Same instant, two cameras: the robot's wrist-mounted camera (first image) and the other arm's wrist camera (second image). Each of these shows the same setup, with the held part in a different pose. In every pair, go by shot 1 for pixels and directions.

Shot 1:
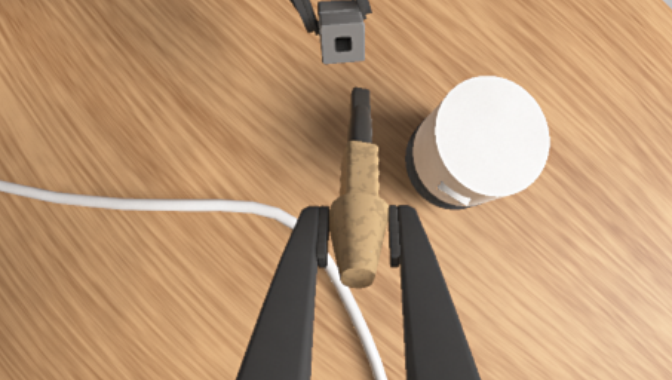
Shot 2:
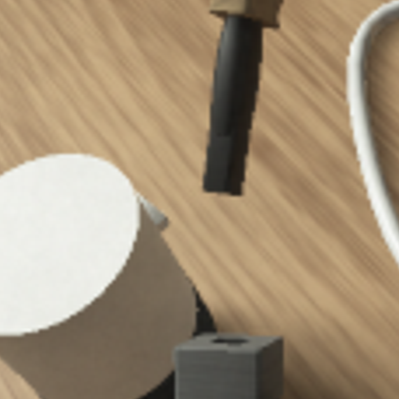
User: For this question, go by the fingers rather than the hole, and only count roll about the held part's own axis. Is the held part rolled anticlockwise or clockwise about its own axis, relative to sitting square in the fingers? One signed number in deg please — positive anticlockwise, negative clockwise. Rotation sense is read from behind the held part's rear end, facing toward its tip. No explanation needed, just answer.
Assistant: -13

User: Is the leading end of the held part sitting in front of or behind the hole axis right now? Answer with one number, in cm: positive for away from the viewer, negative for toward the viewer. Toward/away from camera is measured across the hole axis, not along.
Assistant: 0.55

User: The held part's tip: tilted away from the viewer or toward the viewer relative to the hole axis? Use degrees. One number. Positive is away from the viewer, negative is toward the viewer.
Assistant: -1

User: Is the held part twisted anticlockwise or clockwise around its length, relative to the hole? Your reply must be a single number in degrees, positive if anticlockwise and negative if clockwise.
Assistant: -13

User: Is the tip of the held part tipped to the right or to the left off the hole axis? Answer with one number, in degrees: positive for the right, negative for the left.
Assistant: 8

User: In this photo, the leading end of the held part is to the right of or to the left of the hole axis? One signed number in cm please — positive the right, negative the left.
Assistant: 0.19
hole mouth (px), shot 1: [343, 44]
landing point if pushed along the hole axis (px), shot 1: [351, 56]
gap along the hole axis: 2.48 cm

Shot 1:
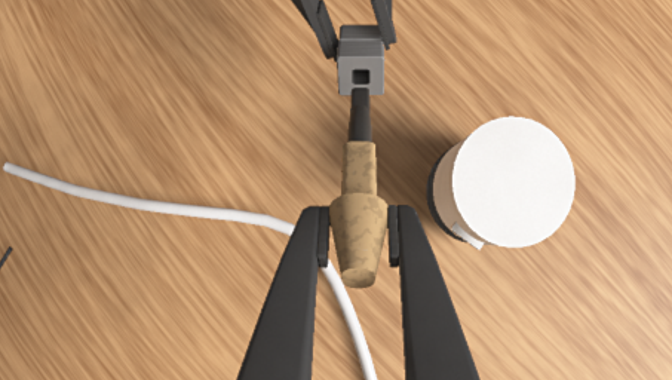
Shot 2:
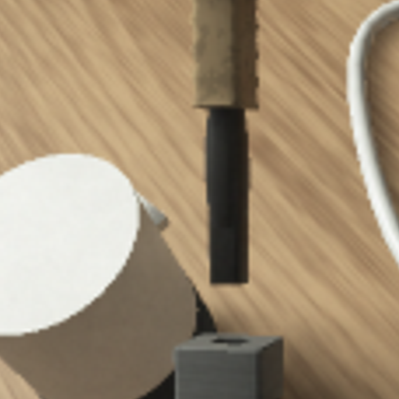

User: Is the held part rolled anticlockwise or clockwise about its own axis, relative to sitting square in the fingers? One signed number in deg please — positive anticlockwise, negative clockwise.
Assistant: 0

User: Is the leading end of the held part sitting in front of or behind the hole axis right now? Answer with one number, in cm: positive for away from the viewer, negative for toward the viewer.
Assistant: 0.00

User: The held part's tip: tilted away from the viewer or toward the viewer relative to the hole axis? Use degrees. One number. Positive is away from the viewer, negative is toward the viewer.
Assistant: 0

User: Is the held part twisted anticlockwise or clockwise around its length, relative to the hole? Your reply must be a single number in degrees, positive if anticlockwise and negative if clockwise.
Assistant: 0

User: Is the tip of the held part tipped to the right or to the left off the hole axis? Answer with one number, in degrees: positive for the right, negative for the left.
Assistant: 0

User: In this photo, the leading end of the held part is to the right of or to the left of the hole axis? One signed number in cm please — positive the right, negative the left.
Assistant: 0.00
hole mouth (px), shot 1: [360, 77]
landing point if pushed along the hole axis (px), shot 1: [360, 77]
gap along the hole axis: 0.99 cm

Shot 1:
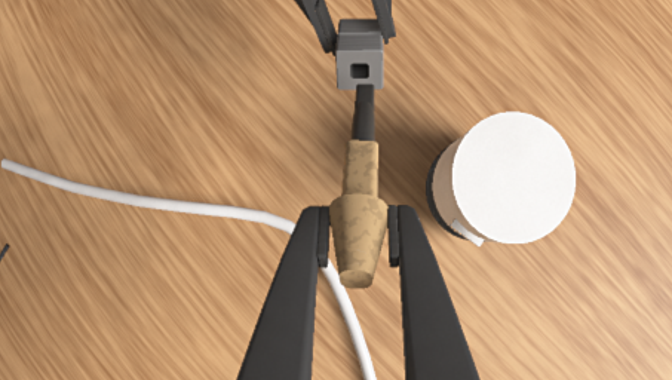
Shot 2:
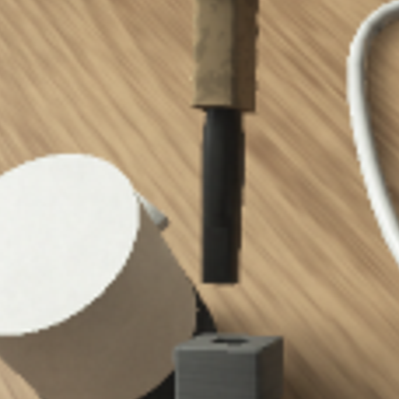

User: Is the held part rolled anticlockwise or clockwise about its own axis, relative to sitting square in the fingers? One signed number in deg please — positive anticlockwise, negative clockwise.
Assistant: 0

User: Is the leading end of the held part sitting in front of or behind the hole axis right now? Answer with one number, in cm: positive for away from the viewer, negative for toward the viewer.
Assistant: 0.08

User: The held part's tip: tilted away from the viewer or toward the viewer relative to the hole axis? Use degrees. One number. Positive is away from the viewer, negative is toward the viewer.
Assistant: -2

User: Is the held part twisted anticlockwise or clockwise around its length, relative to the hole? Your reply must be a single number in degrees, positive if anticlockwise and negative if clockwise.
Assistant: 0

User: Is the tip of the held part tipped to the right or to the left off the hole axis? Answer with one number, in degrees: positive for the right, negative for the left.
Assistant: 2

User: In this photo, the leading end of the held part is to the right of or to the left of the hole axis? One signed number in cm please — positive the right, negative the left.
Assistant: 0.19
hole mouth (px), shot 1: [359, 71]
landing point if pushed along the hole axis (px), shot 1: [365, 73]
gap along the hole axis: 0.98 cm

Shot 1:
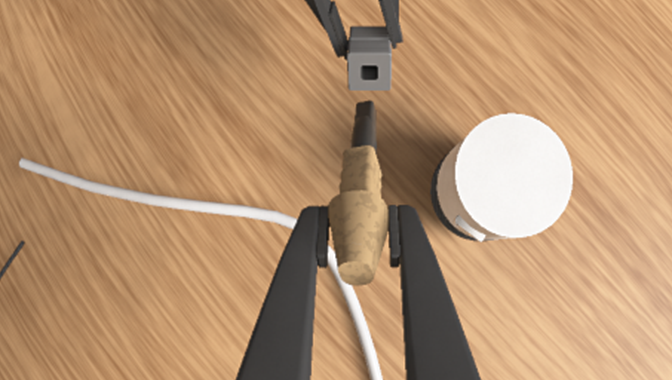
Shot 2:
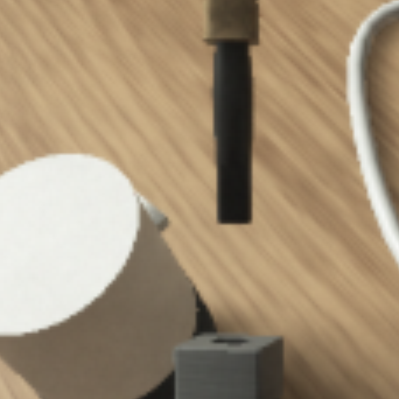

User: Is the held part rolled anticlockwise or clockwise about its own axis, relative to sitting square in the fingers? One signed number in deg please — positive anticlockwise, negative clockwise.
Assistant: 13

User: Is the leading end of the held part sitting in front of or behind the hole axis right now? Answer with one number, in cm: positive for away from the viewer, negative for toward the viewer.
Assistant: 0.11

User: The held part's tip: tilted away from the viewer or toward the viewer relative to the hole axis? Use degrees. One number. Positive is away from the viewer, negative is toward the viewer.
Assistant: 3

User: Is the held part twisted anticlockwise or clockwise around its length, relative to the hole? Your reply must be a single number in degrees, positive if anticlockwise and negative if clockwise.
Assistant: 13

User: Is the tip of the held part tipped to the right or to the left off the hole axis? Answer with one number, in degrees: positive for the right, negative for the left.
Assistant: 1

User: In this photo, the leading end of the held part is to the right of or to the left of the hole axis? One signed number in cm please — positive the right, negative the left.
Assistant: -0.08
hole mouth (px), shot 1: [369, 72]
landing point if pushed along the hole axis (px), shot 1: [367, 75]
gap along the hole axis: 2.01 cm

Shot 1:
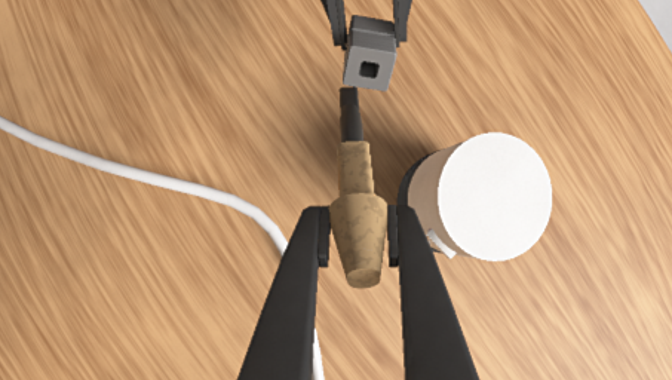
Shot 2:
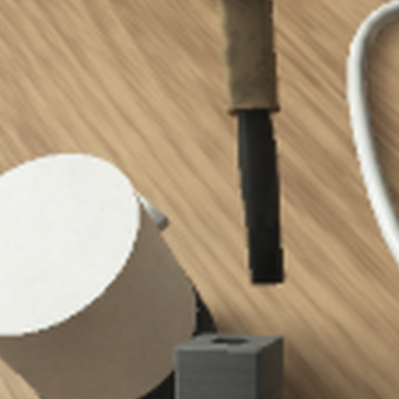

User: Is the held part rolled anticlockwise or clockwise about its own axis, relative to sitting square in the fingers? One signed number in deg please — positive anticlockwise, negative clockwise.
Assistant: 0

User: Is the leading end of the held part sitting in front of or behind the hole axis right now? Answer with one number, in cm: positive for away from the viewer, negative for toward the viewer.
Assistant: 0.28

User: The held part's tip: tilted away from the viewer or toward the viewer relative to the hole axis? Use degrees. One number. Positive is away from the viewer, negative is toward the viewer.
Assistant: 0

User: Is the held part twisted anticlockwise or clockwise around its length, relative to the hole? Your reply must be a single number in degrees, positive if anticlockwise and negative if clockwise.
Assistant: 12

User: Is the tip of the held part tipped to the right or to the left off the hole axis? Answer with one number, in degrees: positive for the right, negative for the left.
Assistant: -4

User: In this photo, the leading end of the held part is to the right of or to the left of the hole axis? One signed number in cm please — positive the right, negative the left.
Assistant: -0.63
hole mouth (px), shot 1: [369, 69]
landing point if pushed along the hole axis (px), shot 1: [349, 76]
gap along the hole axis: 0.96 cm
